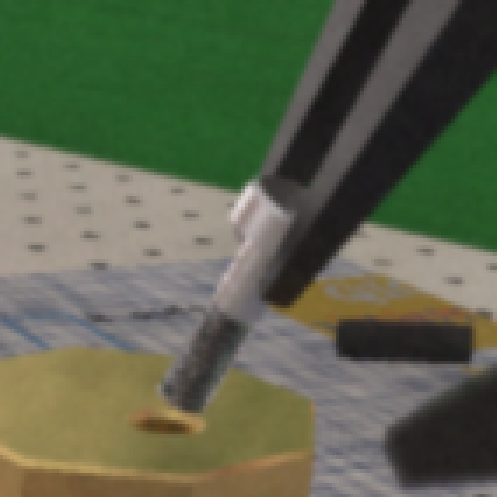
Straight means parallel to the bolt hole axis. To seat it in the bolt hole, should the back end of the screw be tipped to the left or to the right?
left
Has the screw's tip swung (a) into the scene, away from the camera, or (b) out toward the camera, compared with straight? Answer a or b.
a
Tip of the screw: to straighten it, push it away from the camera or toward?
Toward
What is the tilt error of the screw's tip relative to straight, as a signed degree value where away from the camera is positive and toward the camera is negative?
+10°
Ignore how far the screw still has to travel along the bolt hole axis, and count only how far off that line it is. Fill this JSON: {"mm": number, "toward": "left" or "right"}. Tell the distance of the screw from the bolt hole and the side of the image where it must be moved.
{"mm": 2.0, "toward": "left"}
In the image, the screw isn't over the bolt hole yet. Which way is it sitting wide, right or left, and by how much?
Right, 2.0 mm
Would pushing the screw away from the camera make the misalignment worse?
No
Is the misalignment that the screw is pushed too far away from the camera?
No
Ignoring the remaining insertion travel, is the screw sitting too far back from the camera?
No.
